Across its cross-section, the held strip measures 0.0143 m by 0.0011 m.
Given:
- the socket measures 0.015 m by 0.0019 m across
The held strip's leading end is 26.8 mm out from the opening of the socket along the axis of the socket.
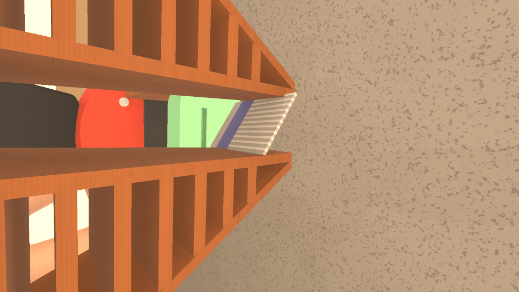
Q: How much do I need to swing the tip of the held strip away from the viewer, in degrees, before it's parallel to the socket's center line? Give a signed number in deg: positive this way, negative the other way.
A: -2

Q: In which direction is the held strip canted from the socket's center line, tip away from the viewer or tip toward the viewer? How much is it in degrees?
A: 2° away

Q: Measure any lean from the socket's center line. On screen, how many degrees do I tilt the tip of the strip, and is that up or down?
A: 2°, up

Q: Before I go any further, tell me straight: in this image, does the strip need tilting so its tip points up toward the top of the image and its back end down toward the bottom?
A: Yes

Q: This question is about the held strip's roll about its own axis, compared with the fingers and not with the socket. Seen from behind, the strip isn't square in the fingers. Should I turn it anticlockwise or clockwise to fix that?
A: anticlockwise

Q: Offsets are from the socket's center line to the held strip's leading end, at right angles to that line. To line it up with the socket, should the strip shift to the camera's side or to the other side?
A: the other side

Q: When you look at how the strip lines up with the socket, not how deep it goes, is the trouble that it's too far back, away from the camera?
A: No

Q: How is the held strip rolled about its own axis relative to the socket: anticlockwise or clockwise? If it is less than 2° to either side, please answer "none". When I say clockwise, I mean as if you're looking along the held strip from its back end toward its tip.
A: Clockwise
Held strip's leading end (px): (224, 125)
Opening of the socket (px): (204, 129)
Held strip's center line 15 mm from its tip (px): (252, 124)
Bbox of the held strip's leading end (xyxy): [210, 102, 238, 148]
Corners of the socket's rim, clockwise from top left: (202, 108), (207, 108), (206, 149), (201, 149)
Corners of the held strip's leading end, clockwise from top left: (235, 102), (238, 105), (213, 148), (210, 146)
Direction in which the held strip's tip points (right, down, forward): [-0.53, -0.04, 0.84]
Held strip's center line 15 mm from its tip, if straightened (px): (253, 126)
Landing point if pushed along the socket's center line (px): (191, 123)
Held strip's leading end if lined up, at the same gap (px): (240, 132)
